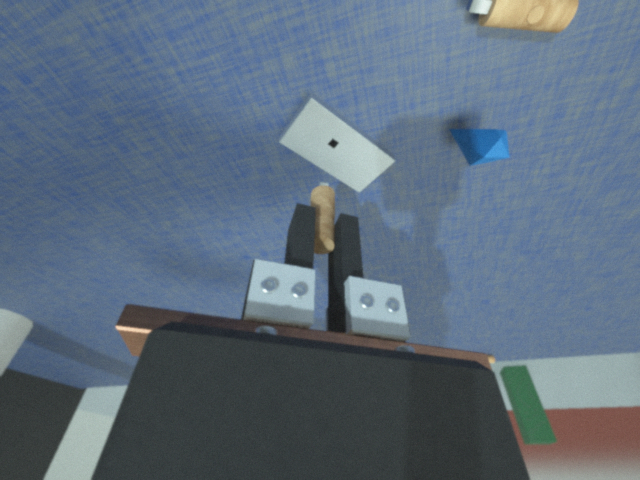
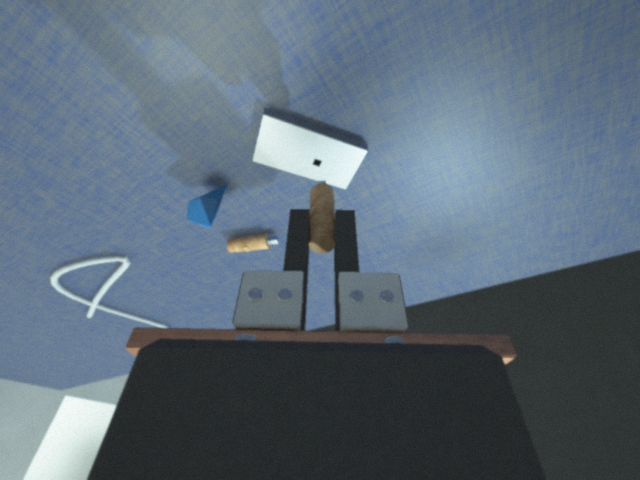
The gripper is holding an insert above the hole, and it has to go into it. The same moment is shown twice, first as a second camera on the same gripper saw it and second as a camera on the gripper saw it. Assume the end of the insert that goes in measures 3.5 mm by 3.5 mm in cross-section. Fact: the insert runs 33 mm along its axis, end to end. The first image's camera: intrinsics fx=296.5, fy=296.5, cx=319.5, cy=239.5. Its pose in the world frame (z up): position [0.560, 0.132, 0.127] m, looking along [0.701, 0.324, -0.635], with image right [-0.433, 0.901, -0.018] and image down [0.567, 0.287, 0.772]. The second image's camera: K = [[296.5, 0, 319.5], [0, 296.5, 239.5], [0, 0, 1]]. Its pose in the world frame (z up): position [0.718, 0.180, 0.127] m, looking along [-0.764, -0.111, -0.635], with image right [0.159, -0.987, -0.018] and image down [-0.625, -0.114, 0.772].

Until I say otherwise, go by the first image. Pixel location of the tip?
[323, 185]

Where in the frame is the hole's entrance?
[333, 143]

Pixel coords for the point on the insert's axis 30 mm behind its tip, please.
[321, 238]

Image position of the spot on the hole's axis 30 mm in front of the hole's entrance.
[334, 185]

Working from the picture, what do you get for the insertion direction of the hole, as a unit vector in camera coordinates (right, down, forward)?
[0.02, -0.77, 0.64]

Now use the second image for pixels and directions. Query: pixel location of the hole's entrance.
[317, 162]

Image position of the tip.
[322, 183]

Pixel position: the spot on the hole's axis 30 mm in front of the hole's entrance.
[315, 205]

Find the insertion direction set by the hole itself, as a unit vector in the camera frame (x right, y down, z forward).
[0.02, -0.77, 0.64]

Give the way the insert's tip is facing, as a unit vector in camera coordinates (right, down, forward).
[0.00, -0.78, 0.63]

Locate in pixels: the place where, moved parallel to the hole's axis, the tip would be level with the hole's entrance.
[322, 151]

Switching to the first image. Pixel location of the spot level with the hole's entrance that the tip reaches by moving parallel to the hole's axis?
[323, 153]

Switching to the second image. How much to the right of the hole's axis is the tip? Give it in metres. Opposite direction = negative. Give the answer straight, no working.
0.0025

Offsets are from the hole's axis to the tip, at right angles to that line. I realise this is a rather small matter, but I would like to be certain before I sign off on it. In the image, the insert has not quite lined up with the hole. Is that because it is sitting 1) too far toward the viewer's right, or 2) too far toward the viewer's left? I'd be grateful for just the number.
1

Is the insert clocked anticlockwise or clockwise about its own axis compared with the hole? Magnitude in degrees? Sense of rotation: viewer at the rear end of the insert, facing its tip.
Can't tell exactly from this view: probably between 1° anticlockwise and 36° anticlockwise. I'd look again from closer, or from another side.

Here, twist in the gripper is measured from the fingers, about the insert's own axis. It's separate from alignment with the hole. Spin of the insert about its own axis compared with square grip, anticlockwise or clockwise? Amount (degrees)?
Can't tell exactly from this view: probably between 22° clockwise and 12° anticlockwise. A closer look or another angle would help.

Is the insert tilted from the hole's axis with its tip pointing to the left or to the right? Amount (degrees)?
Left, 1°

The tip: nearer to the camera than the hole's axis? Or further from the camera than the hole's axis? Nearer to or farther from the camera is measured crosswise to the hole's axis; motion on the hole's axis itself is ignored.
Nearer

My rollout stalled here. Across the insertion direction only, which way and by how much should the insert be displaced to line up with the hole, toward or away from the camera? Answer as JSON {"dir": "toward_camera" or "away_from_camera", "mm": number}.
{"dir": "away_from_camera", "mm": 6.6}
